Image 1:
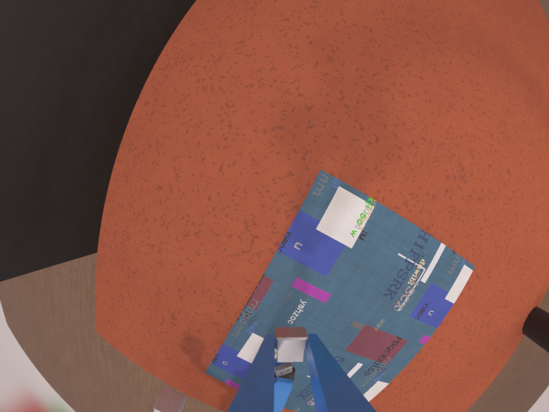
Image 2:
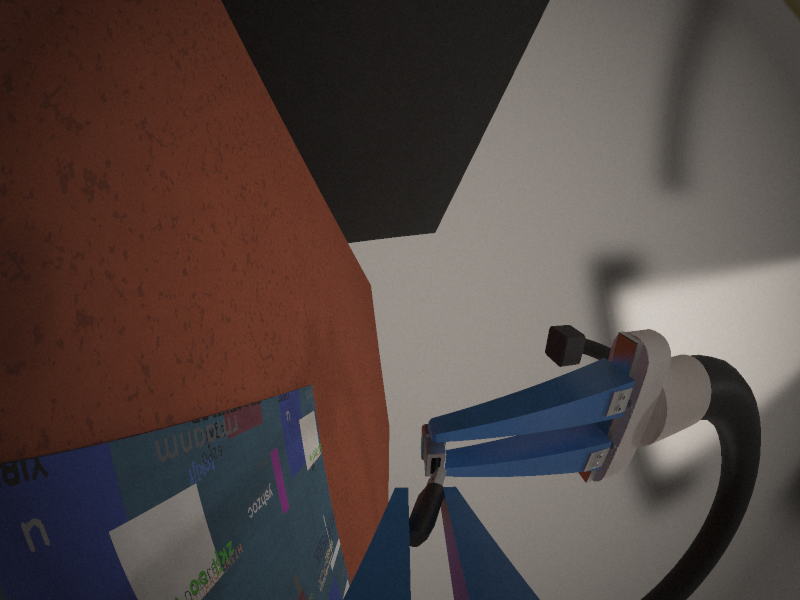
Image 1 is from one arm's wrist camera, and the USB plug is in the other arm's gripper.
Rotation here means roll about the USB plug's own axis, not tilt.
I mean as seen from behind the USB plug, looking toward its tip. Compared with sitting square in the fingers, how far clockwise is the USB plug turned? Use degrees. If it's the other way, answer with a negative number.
21

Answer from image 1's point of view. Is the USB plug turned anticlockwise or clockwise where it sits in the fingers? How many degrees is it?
anticlockwise, 21°
